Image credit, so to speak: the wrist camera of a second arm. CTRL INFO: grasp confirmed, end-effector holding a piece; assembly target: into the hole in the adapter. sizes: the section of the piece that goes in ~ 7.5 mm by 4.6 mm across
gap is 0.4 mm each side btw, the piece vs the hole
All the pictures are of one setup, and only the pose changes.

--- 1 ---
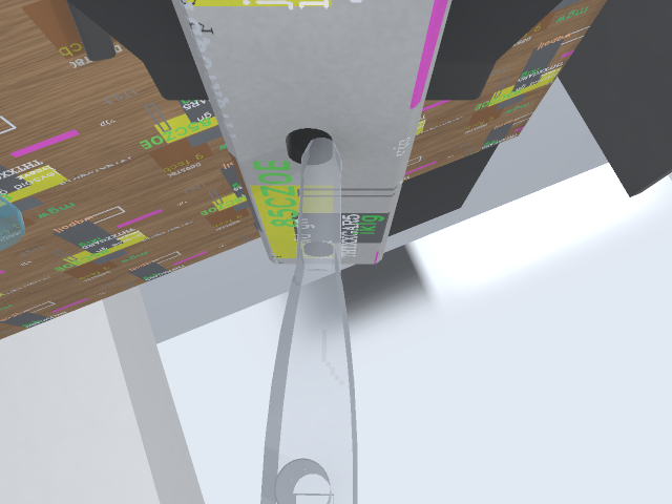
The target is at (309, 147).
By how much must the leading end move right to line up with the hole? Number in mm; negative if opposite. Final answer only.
-1

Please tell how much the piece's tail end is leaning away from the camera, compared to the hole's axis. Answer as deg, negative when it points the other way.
-7.0
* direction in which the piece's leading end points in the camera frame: [0.01, -0.89, 0.45]

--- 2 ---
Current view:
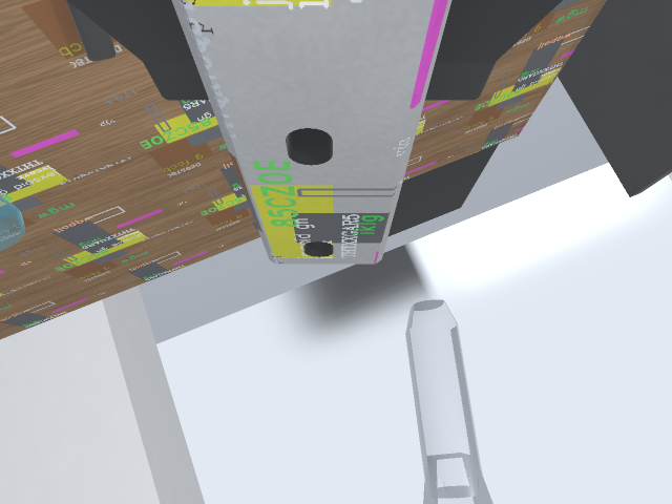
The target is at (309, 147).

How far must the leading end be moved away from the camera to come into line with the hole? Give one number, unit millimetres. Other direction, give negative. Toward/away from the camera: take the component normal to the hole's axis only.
3

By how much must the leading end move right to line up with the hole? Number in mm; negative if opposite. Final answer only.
-12

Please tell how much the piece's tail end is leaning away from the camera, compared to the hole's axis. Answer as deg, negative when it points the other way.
1.6
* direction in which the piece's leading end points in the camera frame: [-0.09, -0.95, 0.31]

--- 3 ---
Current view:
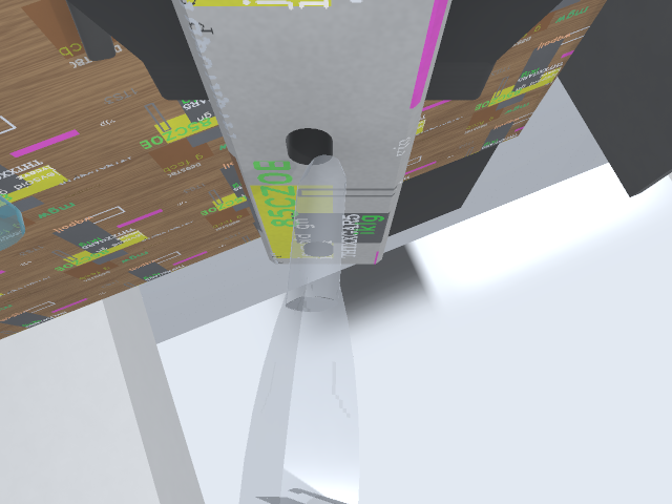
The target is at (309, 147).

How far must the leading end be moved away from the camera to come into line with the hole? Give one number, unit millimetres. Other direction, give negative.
-1

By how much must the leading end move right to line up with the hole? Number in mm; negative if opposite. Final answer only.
-2

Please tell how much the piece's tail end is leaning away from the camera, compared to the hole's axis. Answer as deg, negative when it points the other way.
-0.2
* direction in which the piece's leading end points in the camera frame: [0.07, -0.94, 0.34]

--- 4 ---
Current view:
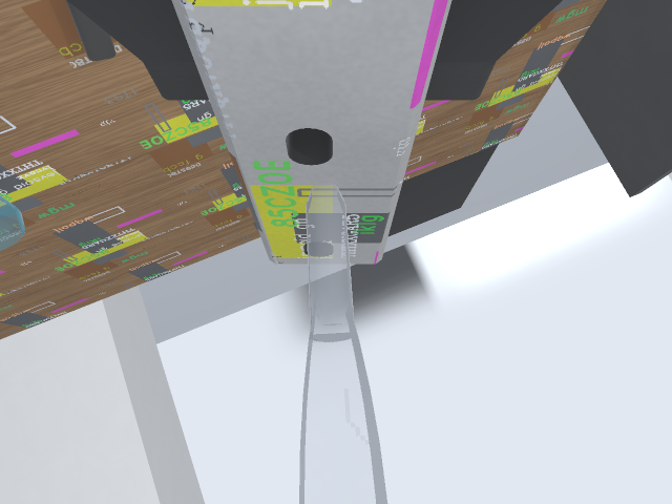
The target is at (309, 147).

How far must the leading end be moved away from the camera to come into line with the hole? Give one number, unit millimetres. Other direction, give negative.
-2

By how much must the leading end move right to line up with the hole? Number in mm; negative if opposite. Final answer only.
-2

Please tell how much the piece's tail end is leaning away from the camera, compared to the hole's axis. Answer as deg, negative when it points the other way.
-4.2
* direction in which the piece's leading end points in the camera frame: [-0.06, -0.91, 0.40]

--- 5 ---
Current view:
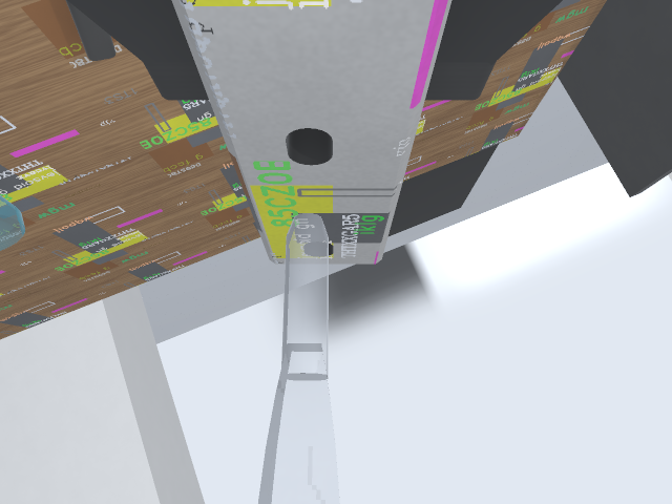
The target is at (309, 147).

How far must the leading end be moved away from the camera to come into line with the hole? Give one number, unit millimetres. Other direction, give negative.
0

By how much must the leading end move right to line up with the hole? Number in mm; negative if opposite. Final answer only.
0

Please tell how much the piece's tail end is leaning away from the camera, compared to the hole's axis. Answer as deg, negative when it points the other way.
-0.2
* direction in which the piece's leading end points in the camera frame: [0.00, -0.94, 0.34]

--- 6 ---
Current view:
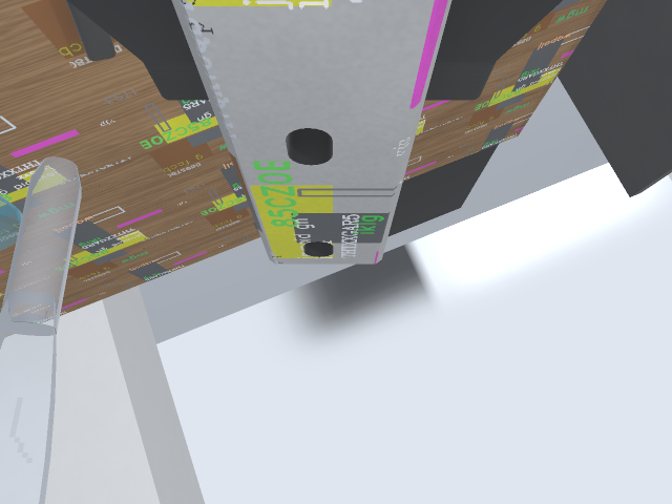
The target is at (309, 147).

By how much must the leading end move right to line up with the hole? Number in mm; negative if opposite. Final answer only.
26

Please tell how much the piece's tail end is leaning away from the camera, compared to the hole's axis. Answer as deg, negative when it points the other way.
0.0
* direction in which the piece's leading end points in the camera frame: [0.00, -0.94, 0.33]

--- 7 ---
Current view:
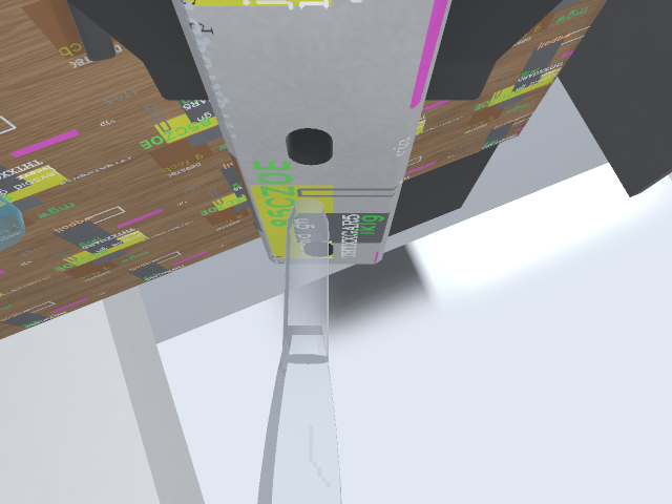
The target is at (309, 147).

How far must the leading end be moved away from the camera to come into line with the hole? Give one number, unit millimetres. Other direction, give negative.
0

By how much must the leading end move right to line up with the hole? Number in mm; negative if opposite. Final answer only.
0

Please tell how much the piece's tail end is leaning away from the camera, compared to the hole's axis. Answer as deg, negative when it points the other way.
0.0
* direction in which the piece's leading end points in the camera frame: [0.00, -0.94, 0.33]
